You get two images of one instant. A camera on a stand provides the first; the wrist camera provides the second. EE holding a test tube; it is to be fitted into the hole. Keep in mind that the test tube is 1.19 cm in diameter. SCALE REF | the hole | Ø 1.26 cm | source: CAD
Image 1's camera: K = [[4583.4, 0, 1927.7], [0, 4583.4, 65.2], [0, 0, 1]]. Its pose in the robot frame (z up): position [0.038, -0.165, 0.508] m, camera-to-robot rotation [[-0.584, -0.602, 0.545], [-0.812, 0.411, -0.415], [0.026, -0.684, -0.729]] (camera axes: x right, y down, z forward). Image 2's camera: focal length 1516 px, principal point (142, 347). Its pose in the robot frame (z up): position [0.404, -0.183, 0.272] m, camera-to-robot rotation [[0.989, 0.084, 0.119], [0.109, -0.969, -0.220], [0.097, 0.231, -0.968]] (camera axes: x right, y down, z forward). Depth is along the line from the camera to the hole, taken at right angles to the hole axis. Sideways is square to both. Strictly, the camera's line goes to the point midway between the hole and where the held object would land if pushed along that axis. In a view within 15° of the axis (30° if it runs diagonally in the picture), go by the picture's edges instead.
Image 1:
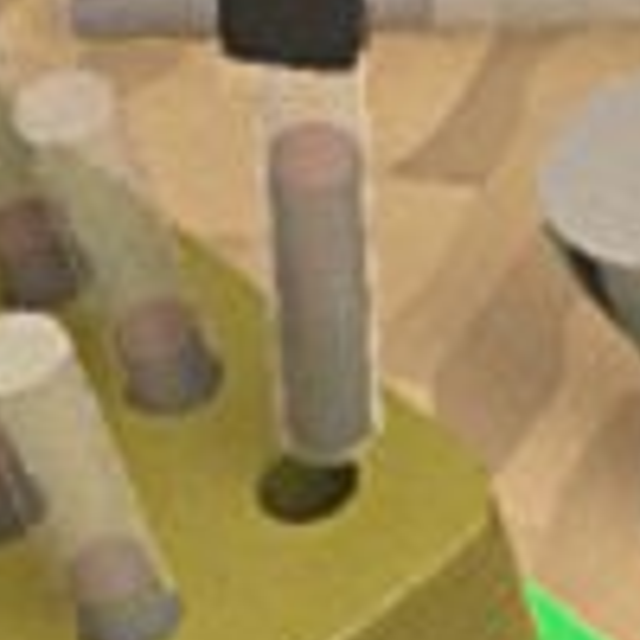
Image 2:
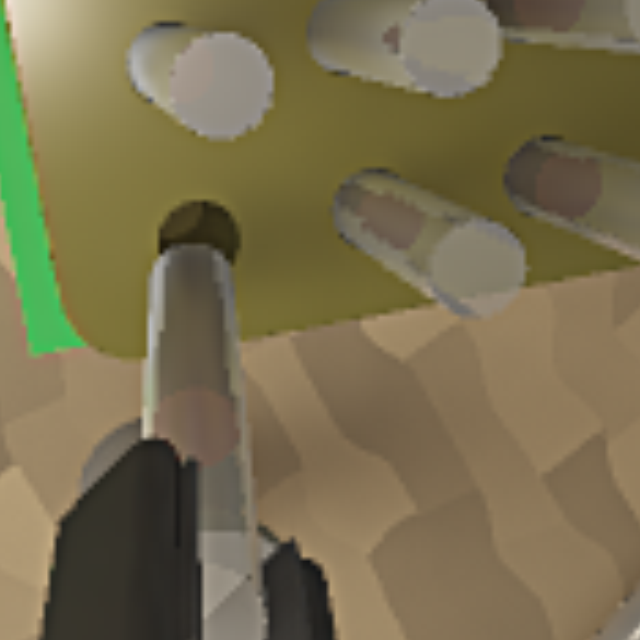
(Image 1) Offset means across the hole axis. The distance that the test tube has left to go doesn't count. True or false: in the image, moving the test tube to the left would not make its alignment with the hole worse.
True
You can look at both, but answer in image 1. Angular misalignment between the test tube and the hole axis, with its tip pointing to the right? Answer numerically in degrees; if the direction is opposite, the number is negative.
-10
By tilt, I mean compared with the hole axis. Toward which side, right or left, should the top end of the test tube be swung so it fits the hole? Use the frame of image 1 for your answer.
left
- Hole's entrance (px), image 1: (308, 484)
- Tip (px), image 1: (329, 431)
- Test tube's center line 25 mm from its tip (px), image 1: (322, 302)
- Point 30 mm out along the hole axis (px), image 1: (250, 331)
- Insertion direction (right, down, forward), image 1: [-0.03, 0.68, 0.73]
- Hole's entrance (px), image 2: (199, 241)
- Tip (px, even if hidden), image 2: (192, 280)
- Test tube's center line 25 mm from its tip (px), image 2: (193, 342)
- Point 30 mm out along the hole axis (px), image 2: (229, 278)
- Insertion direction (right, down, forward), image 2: [-0.10, -0.23, 0.97]
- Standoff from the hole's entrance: 9.5 mm
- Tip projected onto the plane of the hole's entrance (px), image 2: (183, 268)
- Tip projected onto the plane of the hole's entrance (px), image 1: (347, 478)
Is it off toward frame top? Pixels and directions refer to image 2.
No
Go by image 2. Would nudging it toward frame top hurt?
No
